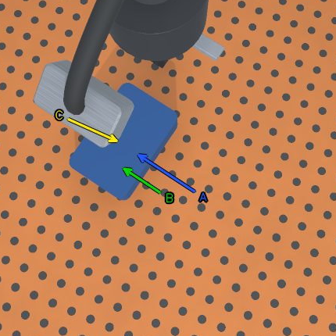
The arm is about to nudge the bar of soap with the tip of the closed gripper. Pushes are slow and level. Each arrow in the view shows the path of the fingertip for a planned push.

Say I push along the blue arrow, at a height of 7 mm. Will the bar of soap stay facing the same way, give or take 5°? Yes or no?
Yes
